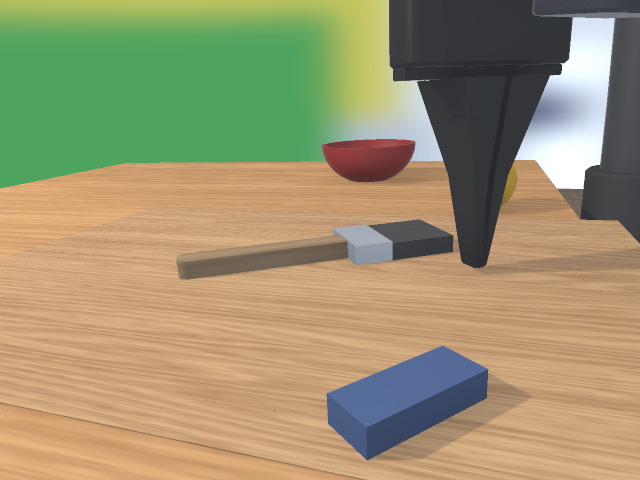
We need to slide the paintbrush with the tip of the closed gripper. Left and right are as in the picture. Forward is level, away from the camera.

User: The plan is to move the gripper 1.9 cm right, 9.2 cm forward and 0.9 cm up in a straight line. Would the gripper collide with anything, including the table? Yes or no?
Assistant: No
